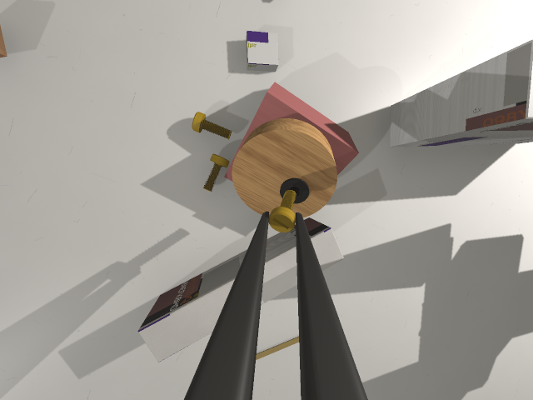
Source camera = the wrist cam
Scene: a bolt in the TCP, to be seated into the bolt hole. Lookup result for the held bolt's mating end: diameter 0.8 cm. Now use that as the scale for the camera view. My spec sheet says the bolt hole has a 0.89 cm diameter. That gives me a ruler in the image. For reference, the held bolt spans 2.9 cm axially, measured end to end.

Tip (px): (290, 194)
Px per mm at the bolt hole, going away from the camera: 1.1
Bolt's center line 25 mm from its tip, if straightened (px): (288, 219)
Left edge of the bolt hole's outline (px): (288, 191)
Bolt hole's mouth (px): (294, 192)
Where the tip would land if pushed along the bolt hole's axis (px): (291, 188)
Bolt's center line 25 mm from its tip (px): (282, 218)
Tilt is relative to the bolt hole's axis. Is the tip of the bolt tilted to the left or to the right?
The tip is tilted to the right.
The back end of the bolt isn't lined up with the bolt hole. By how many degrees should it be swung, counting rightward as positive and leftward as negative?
+7°
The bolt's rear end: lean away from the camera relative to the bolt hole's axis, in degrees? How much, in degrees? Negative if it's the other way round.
0
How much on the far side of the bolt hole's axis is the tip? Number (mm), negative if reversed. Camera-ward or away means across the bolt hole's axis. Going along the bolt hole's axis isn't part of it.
-3
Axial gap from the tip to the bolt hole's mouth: 8 mm
